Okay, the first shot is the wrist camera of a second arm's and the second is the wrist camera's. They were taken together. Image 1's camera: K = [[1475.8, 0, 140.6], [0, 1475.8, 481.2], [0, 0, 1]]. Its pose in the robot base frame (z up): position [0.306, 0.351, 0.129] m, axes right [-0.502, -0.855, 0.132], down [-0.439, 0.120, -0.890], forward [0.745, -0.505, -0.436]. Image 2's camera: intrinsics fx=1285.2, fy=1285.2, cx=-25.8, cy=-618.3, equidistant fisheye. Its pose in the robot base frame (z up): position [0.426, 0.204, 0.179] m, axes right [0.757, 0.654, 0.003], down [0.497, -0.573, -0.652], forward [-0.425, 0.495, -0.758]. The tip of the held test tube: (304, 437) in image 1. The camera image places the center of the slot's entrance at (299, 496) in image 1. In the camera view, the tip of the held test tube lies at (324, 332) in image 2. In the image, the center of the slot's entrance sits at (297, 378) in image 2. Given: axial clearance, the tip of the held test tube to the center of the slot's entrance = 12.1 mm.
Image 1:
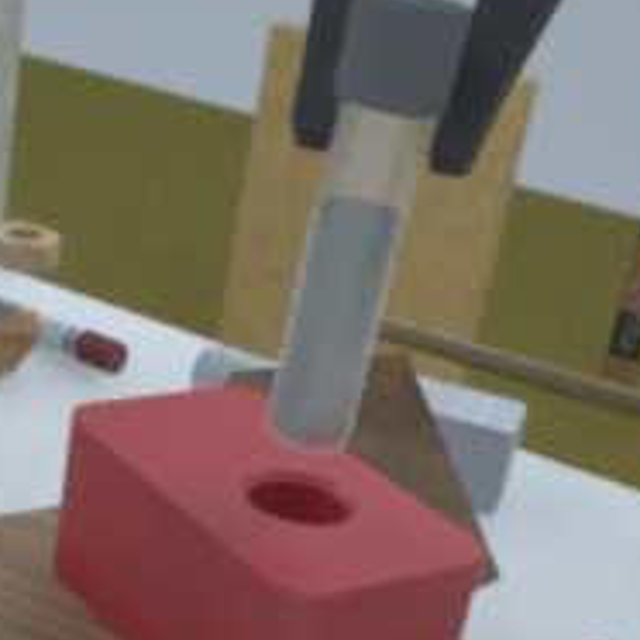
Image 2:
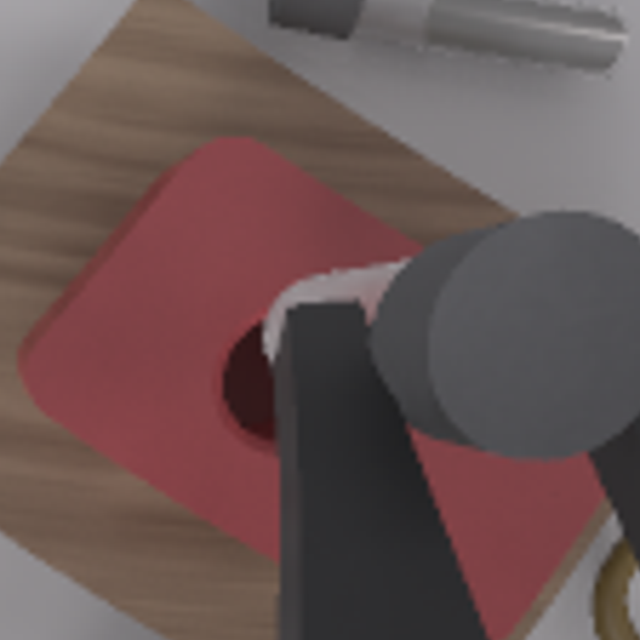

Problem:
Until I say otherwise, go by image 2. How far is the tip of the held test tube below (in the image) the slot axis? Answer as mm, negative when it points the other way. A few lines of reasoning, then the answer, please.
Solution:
Tip at (324, 332), slot at (297, 378)
Gap along the axis ≈ 12.1 mm
Pushed straight in, it lands at (296, 330)
Its miss has a component of 47.8 px up in the image
Scale that way ≈ 8.58 px/mm
Offset = 47.8 / 8.58 = 5.6 mm
So: -5.6
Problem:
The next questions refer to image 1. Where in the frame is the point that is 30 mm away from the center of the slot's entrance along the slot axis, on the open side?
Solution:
(337, 310)
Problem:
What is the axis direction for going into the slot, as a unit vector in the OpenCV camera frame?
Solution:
[-0.13, 0.89, 0.44]
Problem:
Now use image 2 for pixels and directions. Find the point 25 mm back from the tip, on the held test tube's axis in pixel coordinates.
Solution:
(388, 335)
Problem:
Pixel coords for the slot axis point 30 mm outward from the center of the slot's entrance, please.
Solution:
(378, 393)
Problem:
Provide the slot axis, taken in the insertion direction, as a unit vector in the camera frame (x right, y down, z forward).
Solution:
[0.00, 0.65, 0.76]
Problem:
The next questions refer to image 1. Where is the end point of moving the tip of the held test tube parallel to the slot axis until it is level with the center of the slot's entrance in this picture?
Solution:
(290, 511)
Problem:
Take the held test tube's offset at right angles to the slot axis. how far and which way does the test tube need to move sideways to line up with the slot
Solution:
1.0 mm right
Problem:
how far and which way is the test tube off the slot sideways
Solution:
1.0 mm left
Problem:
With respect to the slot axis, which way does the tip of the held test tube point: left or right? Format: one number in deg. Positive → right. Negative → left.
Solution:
-2
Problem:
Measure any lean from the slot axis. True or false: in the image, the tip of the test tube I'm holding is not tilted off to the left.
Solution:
False
